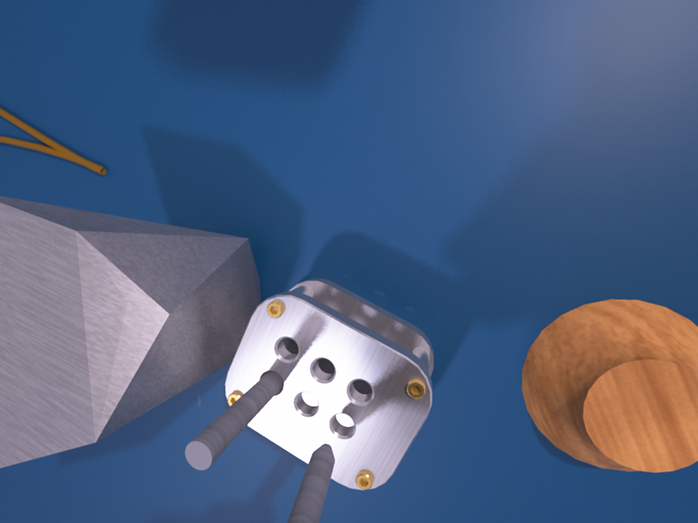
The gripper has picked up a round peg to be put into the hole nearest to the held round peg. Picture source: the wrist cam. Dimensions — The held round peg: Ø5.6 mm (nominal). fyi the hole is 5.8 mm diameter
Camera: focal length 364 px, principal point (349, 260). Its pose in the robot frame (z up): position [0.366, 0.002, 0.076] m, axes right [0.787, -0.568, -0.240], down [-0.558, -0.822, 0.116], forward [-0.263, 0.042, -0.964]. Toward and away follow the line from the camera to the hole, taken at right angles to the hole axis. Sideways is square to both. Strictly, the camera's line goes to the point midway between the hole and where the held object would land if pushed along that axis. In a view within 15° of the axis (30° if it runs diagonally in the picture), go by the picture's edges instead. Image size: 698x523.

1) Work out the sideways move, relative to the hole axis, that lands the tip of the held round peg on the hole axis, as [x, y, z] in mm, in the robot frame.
[2.8, 0.3, 0.0]
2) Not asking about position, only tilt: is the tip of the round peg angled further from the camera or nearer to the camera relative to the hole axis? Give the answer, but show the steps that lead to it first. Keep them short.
Tip at (326, 448)
10 mm back along its center line: (315, 483)
If it were straight, that would be at (312, 477)
The difference has a component of 3.4 px further from the camera
At about 4.12 px/mm, that's 3.4 / 4.12 = 0.8 mm
Its tail end leans asin(0.8 / 10) = 5° that way, so its tip points nearer to the camera
So: nearer
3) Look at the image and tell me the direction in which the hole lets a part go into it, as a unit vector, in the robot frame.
[0.00, 0.00, -1.00]
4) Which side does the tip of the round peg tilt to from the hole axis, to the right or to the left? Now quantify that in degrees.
6 deg left
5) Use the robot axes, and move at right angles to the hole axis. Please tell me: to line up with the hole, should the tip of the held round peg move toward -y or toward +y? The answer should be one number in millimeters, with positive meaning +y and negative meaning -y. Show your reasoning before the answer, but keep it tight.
Move to the right ≈ 1.1 mm, along [0.51, -0.86, 0.00]
Move further from the camera ≈ -2.6 mm, along [-0.86, -0.51, 0.00]
y: 1.1 × -0.86 + -2.6 × -0.51 = 0.4 mm
So: 0.4
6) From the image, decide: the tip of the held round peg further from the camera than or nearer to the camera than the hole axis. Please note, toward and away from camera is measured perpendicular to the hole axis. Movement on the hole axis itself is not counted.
further
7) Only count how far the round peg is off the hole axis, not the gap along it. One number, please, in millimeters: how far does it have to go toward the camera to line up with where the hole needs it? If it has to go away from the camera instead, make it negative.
+2.6 mm
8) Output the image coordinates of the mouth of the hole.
(342, 426)
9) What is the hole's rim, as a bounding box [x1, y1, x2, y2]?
[331, 415, 353, 437]
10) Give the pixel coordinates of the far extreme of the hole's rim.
(337, 435)
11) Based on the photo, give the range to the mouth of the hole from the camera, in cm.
10.0 cm
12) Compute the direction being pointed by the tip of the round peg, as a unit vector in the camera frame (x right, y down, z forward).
[0.17, -0.24, 0.96]
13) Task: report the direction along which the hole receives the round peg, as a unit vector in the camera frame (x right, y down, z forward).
[0.24, -0.12, 0.96]
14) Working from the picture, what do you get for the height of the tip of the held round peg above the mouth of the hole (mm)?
6.6
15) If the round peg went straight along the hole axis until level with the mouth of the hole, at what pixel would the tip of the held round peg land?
(334, 432)
